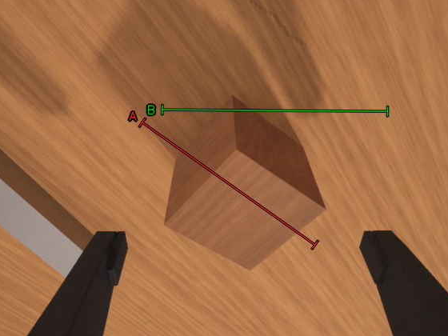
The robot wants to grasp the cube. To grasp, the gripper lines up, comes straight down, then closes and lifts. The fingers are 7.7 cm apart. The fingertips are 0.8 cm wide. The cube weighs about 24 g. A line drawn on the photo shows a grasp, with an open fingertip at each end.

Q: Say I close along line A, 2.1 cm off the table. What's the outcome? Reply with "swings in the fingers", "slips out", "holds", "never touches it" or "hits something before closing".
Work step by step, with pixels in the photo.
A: Open fingertips: (142, 122) and (314, 244)
Way in: clear.
The fingers overlap it by 1.3 cm from their tips.
Width at the pads: 3.4 cm
Once gripped, the pads press on it head-on.
Weight: about 24 g
Center of mass: (241, 181), 0.1 cm horizontally from the middle of where it's gripped
The pads can hold that.
Answer: holds
